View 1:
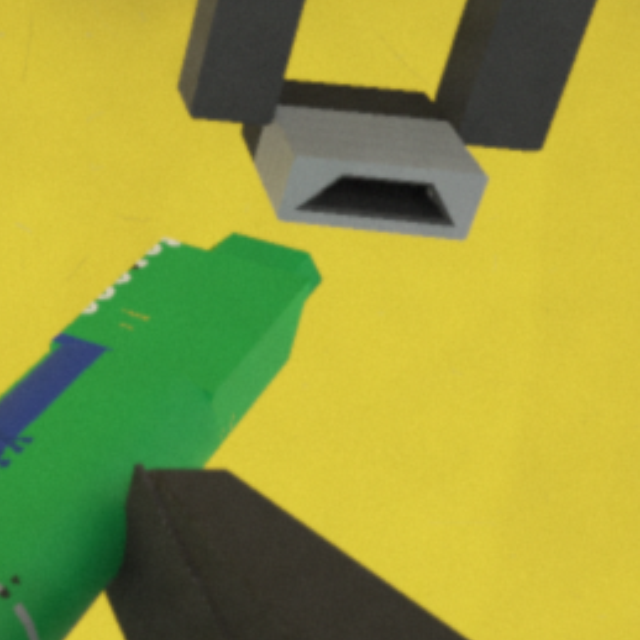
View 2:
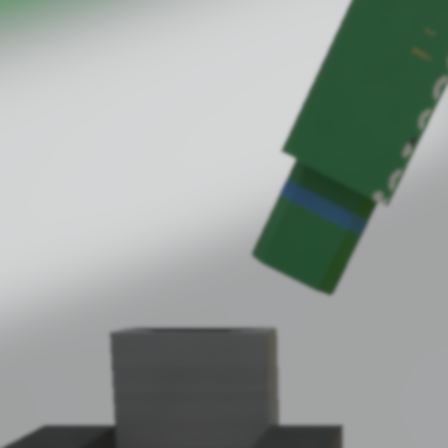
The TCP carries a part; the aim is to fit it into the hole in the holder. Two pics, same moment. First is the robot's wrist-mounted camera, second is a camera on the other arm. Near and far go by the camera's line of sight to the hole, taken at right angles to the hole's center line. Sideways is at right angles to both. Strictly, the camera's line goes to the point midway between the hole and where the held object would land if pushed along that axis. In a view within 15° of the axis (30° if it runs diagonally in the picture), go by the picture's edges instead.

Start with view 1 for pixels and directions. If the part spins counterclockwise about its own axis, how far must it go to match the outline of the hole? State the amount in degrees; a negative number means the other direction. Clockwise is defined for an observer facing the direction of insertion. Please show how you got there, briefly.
Across its leading end, its midline runs from (218, 238) to (321, 266)
Matched to the hole, that would run from (218, 237) to (320, 267)
So it's rolled about 2° counterclockwise
Answer: -2
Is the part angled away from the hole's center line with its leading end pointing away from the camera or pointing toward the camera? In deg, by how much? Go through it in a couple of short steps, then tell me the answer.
Leading end at (269, 252)
50 mm back along its center line: (82, 450)
If it were straight, that would be at (383, 536)
The difference has a component of 145.4 px toward the camera
At about 10.35 px/mm, that's 145.4 / 10.35 = 14.0 mm
Its tail end leans asin(14.0 / 50) = 16° that way, so its leading end points away from the camera
Answer: away, 16°
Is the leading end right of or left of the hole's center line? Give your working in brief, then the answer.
Leading end at (269, 252), hole at (380, 198)
Gap along the axis ≈ 6.6 mm
Pushed straight in, it lands at (258, 225)
Its miss has a component of 122.1 px left
Scale that way ≈ 10.24 px/mm
Offset = 122.1 / 10.24 = 11.9 mm
Answer: left
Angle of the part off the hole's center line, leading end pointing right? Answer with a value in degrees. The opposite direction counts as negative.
21
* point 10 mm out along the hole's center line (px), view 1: (404, 239)
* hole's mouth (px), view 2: (195, 329)
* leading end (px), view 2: (290, 276)
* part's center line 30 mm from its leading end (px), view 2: (392, 63)
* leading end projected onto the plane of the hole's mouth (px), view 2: (291, 327)
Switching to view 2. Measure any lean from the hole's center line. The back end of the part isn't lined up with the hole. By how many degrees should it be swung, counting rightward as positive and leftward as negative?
-26°
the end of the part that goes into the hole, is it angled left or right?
left
